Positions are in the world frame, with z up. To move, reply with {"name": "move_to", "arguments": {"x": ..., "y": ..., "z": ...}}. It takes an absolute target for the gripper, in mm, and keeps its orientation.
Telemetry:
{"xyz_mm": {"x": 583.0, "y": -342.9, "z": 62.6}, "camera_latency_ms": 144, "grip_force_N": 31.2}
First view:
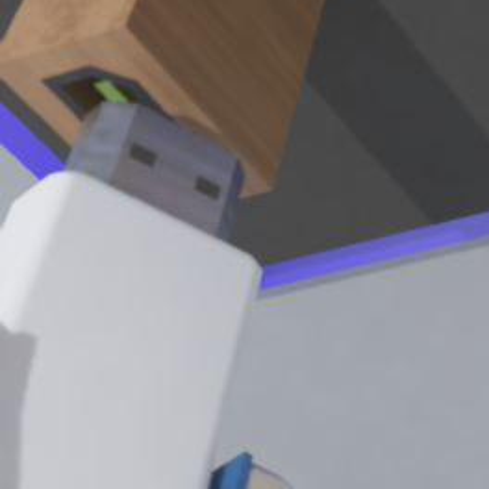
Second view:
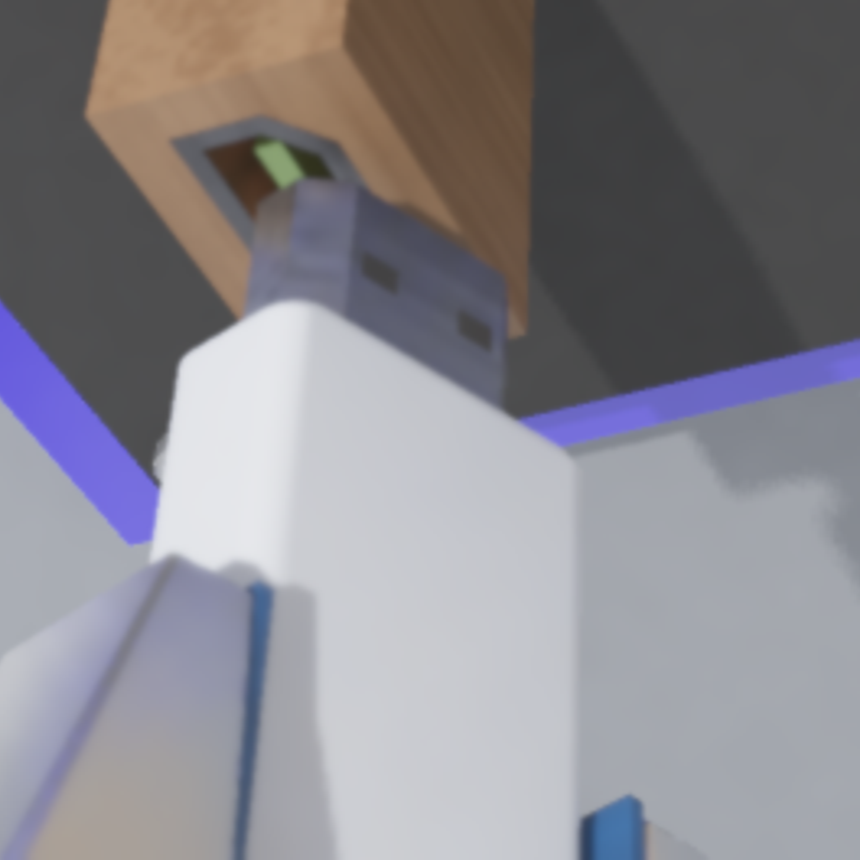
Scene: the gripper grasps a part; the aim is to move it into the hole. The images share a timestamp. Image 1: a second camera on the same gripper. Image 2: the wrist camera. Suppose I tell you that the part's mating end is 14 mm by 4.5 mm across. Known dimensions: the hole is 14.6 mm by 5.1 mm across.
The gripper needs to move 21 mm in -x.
{"name": "move_to", "arguments": {"x": 562.0, "y": -342.9, "z": 62.6}}
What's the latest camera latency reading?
144 ms
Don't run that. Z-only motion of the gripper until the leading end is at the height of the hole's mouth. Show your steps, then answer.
Now at {"x": 583.0, "y": -342.9, "z": 62.6}
Move by {"x": 0.0, "y": 0.0, "z": -2.5}
x: 583.0 + 0.0 = 583.0
y: -342.9 + 0.0 = -342.9
z: 62.6 - 2.5 = 60.1
=> {"name": "move_to", "arguments": {"x": 583.0, "y": -342.9, "z": 60.1}}
